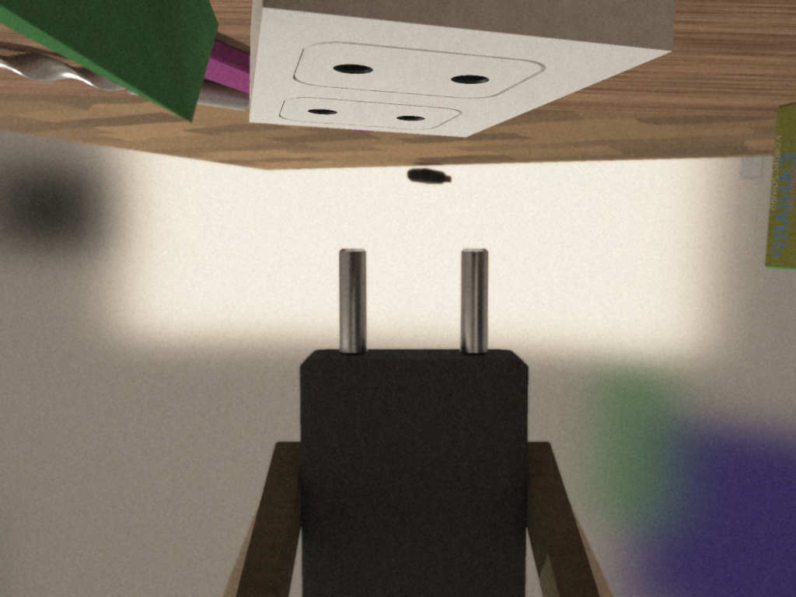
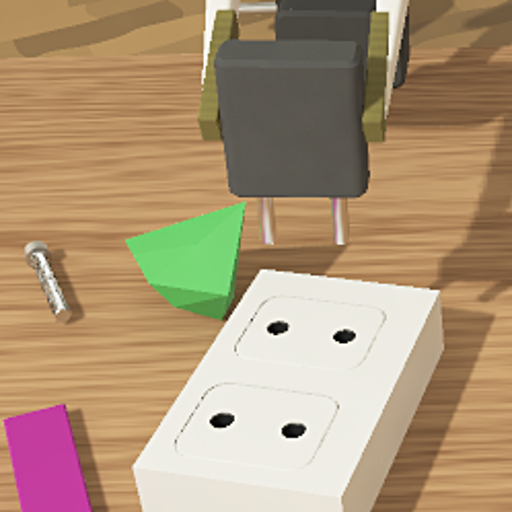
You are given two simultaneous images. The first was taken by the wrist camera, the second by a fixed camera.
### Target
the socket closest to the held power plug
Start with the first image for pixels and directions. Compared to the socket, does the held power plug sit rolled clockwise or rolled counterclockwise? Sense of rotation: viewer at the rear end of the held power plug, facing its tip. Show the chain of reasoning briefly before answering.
Across its tip, its midline runs from (339, 248) to (488, 248)
Matched to the socket, that would run from (339, 248) to (484, 248)
So it's rolled about 13° counterclockwise
Final answer: counterclockwise

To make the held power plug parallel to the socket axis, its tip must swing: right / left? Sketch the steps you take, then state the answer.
Tip at (413, 248)
50 mm back along its center line: (413, 560)
If it were straight, that would be at (402, 557)
The difference has a component of 10.3 px right
At about 6.2 px/mm, that's 10.3 / 6.2 = 1.7 mm
Its rear end leans asin(1.7 / 50) = 2° that way, so its tip points left
Final answer: right

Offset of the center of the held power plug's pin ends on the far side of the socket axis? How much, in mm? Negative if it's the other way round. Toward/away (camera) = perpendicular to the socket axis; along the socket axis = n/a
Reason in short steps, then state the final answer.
The first image: tip at (413, 248), socket at (412, 74)
The second image: tip at (305, 240), socket at (311, 332)
Let g be the gap along the axis, d the offset away from the first image's camera, and s the offset to the right in the first image
s ≈ 1.1 mm
In the first image it looks 25.7 mm out along the axis: 0.97 g + 0.22 d = 25.7
In the second image it looks 23.8 mm out along the axis: 0.8 g - 0.59 d - 0.11 s = 23.8
Solving: g = 27.3 mm, d = -3.5 mm
Final answer: -3.5

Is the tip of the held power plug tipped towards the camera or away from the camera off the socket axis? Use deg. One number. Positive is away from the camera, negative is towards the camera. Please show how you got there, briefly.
Tip at (413, 248)
50 mm back along its center line: (413, 560)
If it were straight, that would be at (402, 557)
The difference has a component of 2.2 px towards the camera
At about 2.86 px/mm, that's 2.2 / 2.86 = 0.8 mm
Its rear end leans asin(0.8 / 50) = 1° that way, so its tip points away from the camera
Final answer: 1

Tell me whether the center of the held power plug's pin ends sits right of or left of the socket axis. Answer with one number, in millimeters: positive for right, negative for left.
1.1

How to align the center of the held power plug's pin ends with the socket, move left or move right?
left
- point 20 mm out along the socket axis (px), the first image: (408, 202)
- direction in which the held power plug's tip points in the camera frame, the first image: [0.00, -1.00, -0.07]
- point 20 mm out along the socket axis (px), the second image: (302, 271)
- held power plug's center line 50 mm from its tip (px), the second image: (290, 68)
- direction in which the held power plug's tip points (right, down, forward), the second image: [-0.02, 0.82, 0.57]
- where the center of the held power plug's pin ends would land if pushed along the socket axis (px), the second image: (316, 323)
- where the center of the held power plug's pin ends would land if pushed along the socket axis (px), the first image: (419, 69)

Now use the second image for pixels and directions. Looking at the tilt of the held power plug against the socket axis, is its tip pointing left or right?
left

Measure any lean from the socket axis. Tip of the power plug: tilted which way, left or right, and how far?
2° to the left

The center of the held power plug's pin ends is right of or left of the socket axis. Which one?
right
